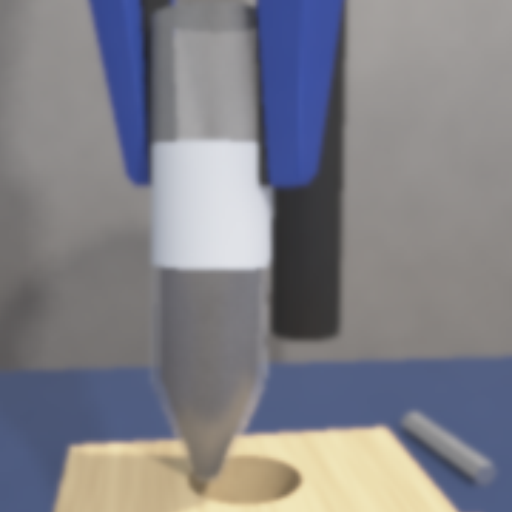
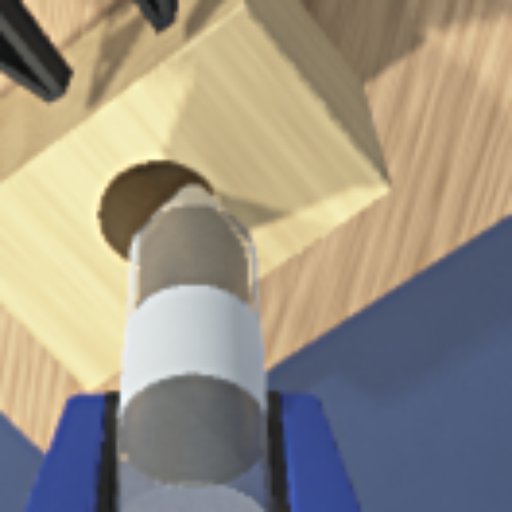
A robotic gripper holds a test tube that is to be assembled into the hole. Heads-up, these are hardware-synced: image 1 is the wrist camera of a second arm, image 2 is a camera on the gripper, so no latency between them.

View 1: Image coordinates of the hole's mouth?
x=244, y=478
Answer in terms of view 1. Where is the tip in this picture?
x=207, y=477
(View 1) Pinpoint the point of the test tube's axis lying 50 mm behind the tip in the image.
x=211, y=180
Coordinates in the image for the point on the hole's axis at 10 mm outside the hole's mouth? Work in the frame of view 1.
x=243, y=424
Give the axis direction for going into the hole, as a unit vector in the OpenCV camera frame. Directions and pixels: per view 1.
[0.04, 0.96, 0.29]
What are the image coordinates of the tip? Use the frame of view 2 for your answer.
x=193, y=197
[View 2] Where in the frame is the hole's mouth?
x=159, y=216
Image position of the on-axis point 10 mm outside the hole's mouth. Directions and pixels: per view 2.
x=158, y=247
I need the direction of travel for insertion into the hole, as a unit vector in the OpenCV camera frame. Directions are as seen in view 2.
[0.00, -0.48, 0.88]
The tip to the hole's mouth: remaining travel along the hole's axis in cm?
0.0 cm
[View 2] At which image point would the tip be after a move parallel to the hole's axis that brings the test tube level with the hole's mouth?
x=193, y=196
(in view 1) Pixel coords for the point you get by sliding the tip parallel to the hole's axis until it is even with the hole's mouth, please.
x=207, y=479
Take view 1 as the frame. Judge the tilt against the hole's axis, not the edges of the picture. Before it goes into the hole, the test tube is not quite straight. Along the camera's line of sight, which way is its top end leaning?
Away from the camera
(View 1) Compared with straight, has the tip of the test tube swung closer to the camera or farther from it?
closer
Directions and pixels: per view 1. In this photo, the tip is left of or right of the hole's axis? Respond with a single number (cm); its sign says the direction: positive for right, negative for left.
-0.7
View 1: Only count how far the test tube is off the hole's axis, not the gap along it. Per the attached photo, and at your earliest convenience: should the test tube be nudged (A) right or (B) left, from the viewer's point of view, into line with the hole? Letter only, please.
A
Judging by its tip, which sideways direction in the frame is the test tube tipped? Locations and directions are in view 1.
Left
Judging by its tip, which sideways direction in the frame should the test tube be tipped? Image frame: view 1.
Right
